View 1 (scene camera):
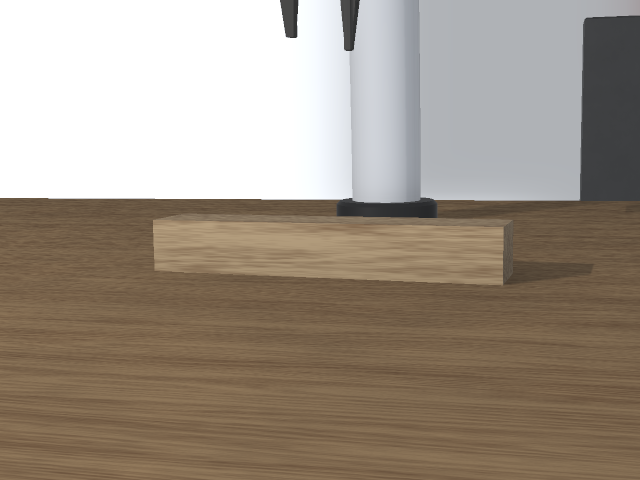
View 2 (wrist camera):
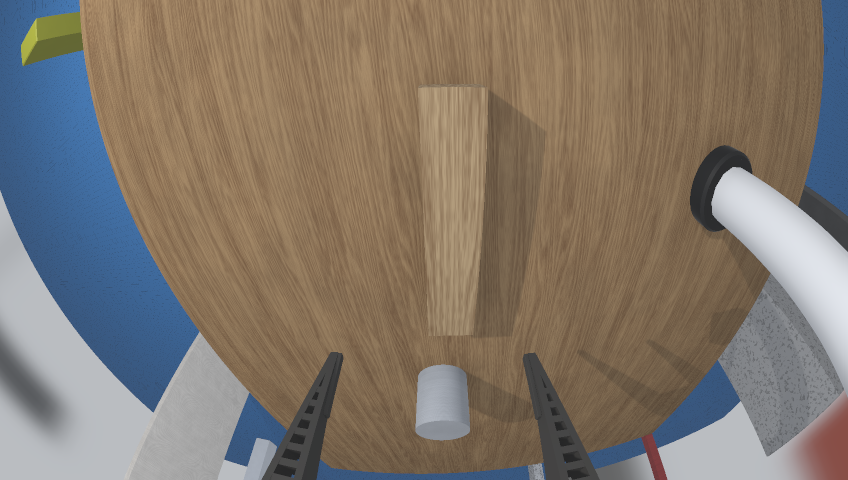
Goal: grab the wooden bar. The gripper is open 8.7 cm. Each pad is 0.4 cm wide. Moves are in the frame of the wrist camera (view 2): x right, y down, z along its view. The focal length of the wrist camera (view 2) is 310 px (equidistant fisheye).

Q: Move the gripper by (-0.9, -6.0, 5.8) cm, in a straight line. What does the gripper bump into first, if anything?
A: Nothing

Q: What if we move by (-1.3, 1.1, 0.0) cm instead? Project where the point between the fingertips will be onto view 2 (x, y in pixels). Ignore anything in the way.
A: (405, 379)

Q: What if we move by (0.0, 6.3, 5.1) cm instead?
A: (430, 413)

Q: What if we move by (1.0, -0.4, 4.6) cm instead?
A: (447, 325)

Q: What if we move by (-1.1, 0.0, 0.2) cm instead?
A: (410, 357)
